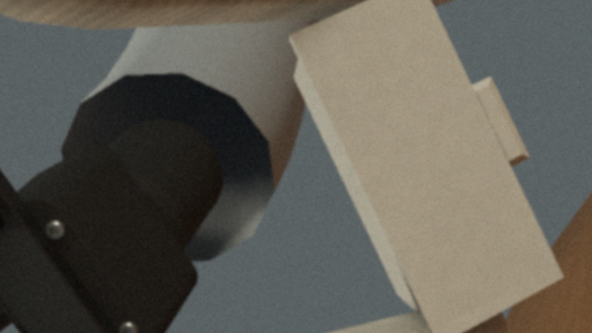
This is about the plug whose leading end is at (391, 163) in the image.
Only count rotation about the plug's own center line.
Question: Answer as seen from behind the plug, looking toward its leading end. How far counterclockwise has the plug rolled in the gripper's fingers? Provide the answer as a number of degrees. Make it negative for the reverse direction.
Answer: 18
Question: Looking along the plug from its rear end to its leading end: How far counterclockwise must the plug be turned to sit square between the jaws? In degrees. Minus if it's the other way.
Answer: -18
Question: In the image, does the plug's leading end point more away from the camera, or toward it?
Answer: Away
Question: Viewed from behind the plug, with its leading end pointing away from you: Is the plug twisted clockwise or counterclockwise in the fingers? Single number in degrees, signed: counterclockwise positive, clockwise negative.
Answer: 18
